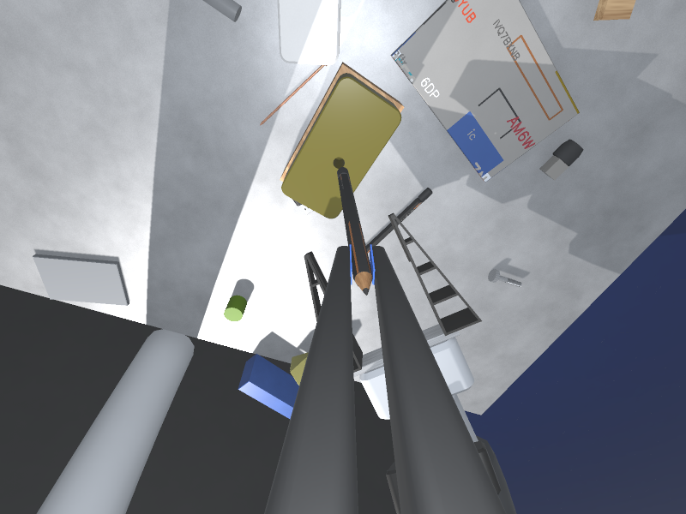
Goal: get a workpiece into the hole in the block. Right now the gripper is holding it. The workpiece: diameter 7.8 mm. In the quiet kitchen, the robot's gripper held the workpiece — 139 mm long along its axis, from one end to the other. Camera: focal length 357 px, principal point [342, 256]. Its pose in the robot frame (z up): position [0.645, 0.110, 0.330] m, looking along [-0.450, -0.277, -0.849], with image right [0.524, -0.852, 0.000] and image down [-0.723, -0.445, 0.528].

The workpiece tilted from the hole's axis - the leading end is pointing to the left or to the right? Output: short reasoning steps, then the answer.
Leading end at [342, 172]
50 mm back along its center line: [348, 199]
If it were straight, that would be at [342, 200]
The difference has a component of 5.5 px to the right
At about 1.76 px/mm, that's 5.5 / 1.76 = 3.1 mm
Its rear end leans asin(3.1 / 50) = 4° that way, so its leading end points to the left
=> left
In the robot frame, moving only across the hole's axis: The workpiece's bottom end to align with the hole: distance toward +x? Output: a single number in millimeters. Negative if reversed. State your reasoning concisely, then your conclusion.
Move to the right ≈ -2.8 mm, along [0.51, -0.86, 0.00]
Move away from the viewer ≈ 4.3 mm, along [-0.86, -0.51, 0.00]
x: -2.8 × 0.51 + 4.3 × -0.86 = -5.1 mm
=> -5.1
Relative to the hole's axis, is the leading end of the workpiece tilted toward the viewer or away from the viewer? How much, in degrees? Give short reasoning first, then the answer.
If it were straight, the workpiece would be seen about 19° from end-on
It's seen about 18° from end-on
Its rear end leans 19 - 18 = 1° toward the viewer, so its leading end points away from the viewer
=> 1 degree away
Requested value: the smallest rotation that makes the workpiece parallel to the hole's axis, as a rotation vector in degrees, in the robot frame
[-3, -2, 0]
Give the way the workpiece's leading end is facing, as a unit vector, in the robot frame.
[-0.04, 0.05, -1.00]
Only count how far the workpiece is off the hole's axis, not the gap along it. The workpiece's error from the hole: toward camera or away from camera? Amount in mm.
Toward camera, 4.3 mm.
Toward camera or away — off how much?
4.3 mm toward the camera.
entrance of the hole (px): [338, 163]
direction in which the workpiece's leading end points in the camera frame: [-0.06, -0.52, 0.85]
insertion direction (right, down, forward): [0.00, -0.53, 0.85]
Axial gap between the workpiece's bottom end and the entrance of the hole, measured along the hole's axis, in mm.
Hard to tell from this far: probably 18 to 48 mm. A closer look would help.
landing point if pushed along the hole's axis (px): [342, 157]
